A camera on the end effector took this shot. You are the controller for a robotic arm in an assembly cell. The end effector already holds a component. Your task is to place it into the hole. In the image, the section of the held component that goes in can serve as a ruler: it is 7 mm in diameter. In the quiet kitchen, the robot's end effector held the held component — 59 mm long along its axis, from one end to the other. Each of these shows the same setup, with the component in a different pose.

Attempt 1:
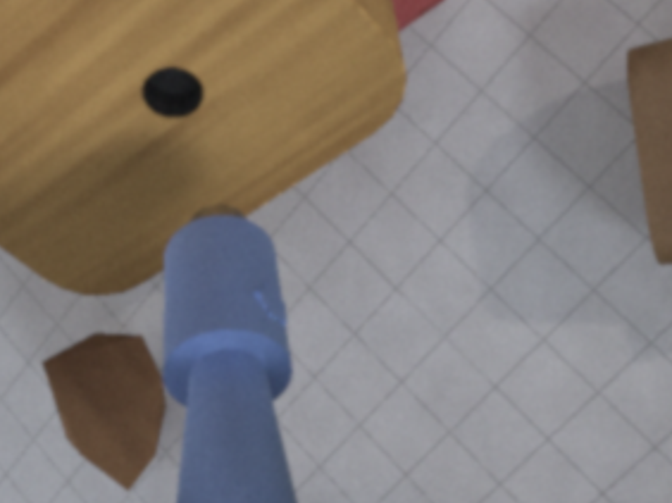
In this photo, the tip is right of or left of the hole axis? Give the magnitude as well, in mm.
6.1 mm right

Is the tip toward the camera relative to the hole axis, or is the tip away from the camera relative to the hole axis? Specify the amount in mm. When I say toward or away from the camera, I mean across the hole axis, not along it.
7.4 mm away

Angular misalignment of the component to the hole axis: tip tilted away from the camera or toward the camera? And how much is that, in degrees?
1° away
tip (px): [218, 226]
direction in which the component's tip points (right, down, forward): [-0.03, -0.65, 0.76]

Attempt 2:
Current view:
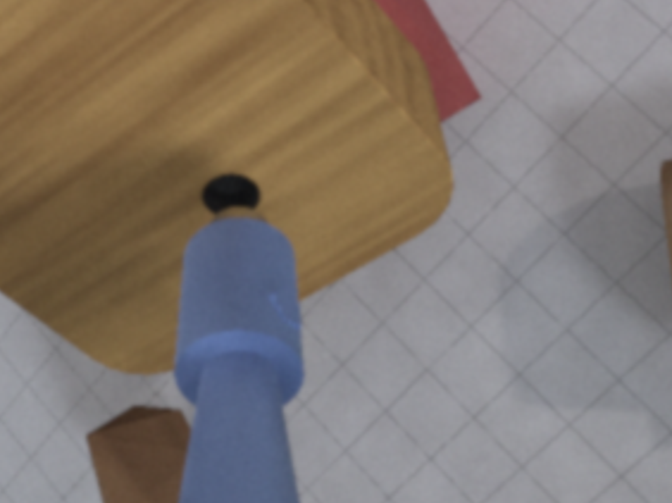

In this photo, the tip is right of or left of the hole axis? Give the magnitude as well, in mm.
0.9 mm right

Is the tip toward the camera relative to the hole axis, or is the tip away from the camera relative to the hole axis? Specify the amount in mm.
5.2 mm toward

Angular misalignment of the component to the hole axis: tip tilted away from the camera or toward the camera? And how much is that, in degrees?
2° away
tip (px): [239, 229]
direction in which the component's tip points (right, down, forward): [0.02, -0.64, 0.77]

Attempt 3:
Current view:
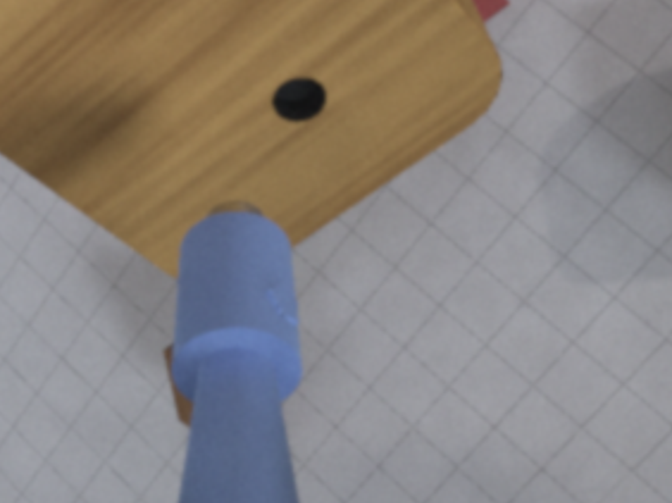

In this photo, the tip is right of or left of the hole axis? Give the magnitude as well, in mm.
10.4 mm left

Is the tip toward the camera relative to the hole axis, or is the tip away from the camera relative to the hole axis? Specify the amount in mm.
5.6 mm toward
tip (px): [235, 222]
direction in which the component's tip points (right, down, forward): [0.01, -0.66, 0.75]

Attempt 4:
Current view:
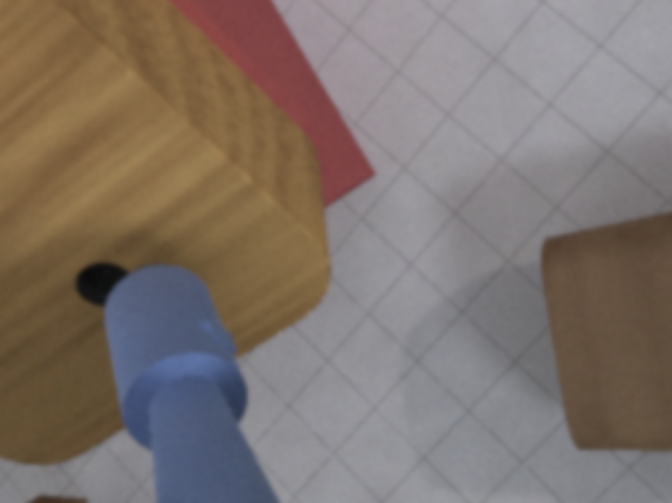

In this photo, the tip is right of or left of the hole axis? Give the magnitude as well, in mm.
5.5 mm right

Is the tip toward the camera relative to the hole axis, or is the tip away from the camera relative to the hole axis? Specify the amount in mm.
4.8 mm toward

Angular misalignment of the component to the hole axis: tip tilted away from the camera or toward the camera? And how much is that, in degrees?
11° away
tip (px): [151, 287]
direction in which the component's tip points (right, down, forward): [-0.20, -0.48, 0.86]

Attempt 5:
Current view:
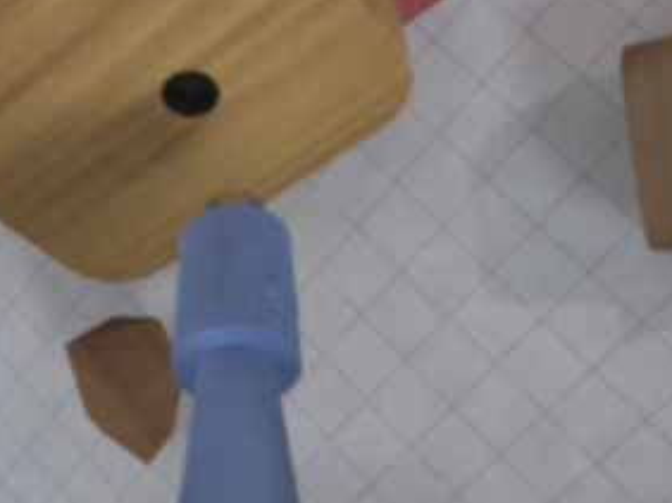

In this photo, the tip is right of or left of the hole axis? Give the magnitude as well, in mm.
5.4 mm right

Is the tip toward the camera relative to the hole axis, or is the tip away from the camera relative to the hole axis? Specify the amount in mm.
0.7 mm away

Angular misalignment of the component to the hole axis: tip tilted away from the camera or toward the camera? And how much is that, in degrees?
0°
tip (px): [234, 212]
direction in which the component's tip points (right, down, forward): [0.01, -0.69, 0.73]

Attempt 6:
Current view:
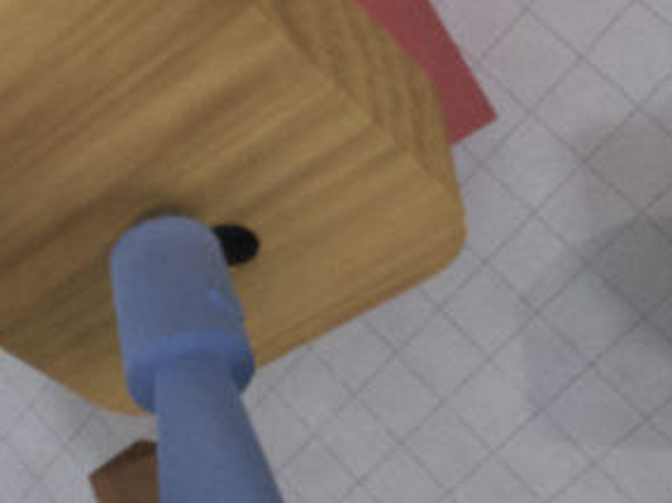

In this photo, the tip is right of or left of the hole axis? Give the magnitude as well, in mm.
8.0 mm left

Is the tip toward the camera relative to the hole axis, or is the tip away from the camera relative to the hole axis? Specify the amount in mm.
4.2 mm toward

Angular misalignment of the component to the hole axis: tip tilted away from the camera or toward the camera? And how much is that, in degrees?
5° away
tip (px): [158, 229]
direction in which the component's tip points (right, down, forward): [-0.18, -0.64, 0.75]

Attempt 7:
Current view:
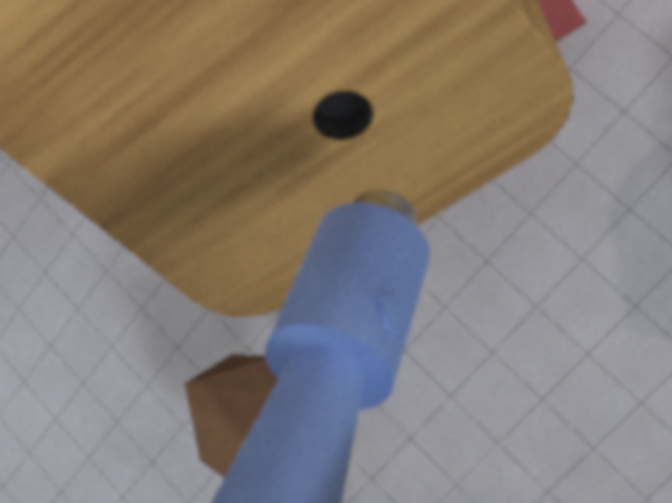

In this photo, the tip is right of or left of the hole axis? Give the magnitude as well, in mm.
3.0 mm right

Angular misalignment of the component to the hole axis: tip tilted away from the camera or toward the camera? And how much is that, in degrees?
3° toward
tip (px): [384, 211]
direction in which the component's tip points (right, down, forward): [0.35, -0.69, 0.63]

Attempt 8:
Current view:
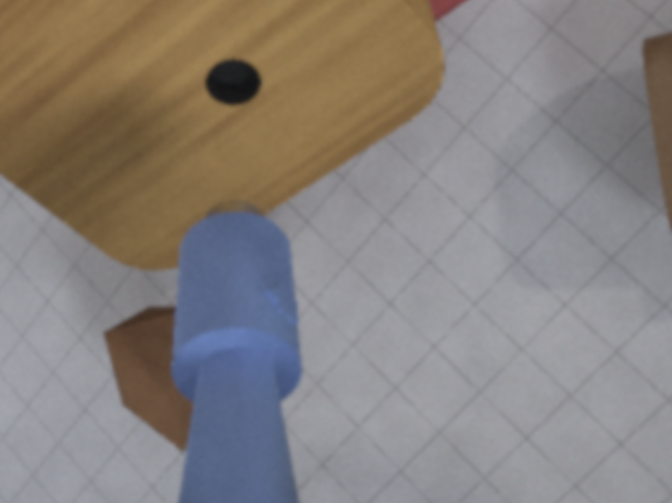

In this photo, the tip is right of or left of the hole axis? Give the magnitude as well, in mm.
0.0 mm

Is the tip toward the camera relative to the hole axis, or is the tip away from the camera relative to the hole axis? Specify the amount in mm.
0.0 mm

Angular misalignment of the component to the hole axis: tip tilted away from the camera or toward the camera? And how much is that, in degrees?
0°
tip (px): [235, 222]
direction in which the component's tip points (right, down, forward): [0.01, -0.66, 0.75]
